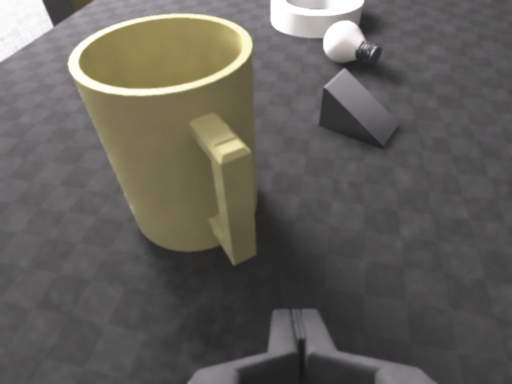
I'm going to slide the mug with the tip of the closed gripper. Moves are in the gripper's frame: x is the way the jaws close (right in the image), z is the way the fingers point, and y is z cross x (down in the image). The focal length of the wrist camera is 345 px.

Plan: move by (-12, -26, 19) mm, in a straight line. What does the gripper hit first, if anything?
Nothing
